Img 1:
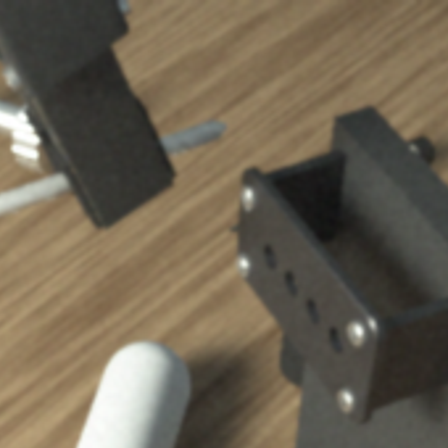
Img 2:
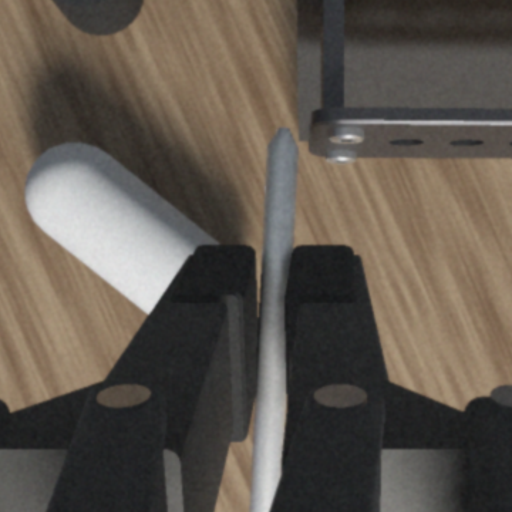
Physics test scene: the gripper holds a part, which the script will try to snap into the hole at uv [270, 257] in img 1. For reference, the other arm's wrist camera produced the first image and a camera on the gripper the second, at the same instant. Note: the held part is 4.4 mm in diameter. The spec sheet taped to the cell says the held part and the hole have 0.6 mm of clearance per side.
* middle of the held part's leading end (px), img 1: (225, 126)
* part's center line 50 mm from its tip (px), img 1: (9, 202)
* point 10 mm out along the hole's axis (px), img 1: (229, 270)
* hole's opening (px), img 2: (406, 142)
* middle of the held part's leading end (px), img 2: (283, 128)
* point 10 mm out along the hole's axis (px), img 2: (406, 204)
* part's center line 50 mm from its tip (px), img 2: (265, 487)
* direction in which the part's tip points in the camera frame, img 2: [0.06, -1.00, -0.08]
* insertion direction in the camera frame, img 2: [0.00, -1.00, 0.00]
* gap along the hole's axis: 2.3 mm
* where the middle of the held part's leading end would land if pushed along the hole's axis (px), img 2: (283, 111)
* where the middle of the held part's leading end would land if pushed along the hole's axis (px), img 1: (234, 123)
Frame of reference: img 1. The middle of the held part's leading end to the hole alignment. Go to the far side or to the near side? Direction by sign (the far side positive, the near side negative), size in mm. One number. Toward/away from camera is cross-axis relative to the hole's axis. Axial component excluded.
0.5
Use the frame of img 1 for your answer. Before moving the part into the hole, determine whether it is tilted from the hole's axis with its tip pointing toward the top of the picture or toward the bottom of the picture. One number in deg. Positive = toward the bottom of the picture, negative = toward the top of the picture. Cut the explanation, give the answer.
-2
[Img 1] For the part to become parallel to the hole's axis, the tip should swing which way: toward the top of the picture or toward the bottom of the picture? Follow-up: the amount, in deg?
down, 2 degrees
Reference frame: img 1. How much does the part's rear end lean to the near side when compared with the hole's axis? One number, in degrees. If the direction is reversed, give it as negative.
-5
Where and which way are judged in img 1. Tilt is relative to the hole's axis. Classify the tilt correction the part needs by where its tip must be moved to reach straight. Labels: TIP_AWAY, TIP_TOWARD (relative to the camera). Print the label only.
TIP_AWAY
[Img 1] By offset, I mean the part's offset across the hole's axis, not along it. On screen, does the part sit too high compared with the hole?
Yes
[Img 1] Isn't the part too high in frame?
Yes
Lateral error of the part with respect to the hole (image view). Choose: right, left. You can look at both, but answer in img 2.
Left
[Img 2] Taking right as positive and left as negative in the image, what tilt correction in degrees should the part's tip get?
-3°
